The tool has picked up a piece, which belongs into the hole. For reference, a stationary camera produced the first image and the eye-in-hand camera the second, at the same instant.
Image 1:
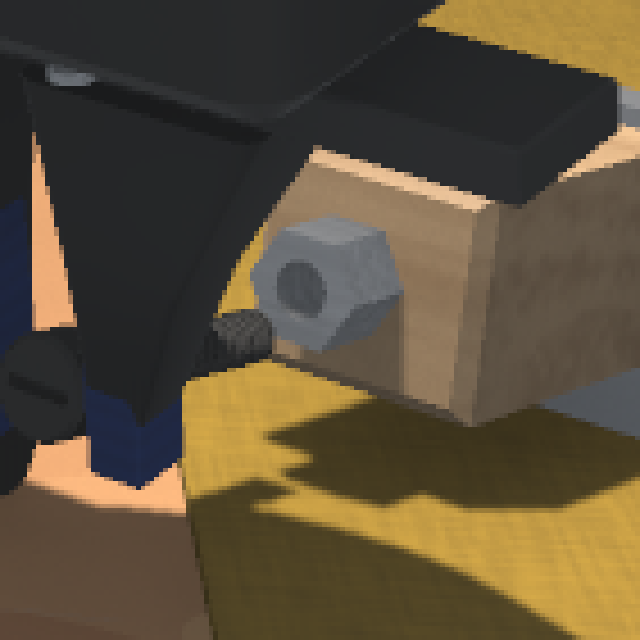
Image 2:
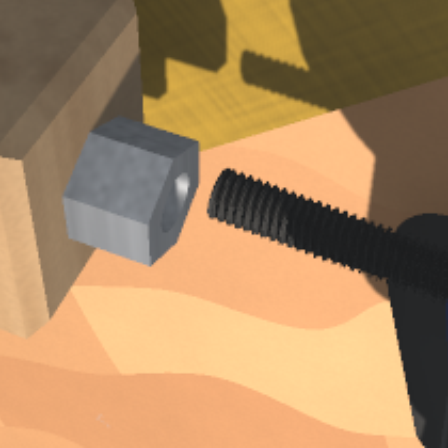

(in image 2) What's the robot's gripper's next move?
Move the piece 2 mm toward the bottom of the picture and 6 mm toward the viewer. Then push it straight in.

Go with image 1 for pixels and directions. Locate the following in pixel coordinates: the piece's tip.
(254, 334)

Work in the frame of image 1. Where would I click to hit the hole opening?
(300, 290)

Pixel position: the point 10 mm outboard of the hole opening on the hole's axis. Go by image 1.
(246, 306)

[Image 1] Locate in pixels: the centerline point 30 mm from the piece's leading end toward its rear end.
(76, 379)

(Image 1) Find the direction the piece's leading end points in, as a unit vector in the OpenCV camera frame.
[0.60, -0.08, 0.79]

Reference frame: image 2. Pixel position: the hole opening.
(175, 202)

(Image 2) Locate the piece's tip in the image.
(217, 192)

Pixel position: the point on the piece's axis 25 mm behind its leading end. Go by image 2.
(432, 271)

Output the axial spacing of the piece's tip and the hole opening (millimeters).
2 mm

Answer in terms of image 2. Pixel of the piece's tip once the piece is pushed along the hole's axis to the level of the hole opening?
(197, 185)

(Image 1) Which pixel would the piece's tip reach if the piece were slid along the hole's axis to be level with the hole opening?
(268, 330)
